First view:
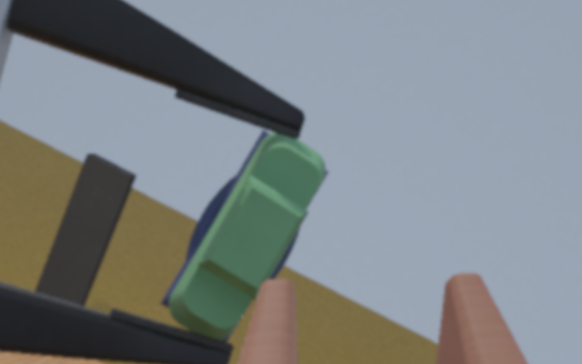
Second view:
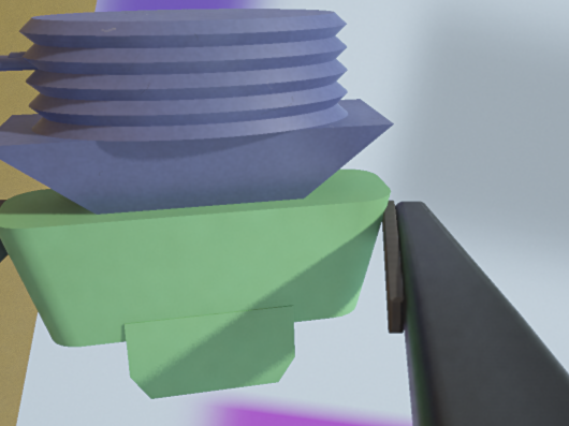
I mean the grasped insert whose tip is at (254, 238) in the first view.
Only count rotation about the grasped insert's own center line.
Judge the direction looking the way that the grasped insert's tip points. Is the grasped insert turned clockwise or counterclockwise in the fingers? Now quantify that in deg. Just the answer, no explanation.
counterclockwise, 14°
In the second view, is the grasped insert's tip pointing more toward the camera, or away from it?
away
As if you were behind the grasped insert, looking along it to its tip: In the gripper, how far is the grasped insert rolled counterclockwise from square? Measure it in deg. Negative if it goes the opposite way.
14
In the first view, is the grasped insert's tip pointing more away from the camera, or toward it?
toward
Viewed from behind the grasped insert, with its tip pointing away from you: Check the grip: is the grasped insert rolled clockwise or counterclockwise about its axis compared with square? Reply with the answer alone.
counterclockwise
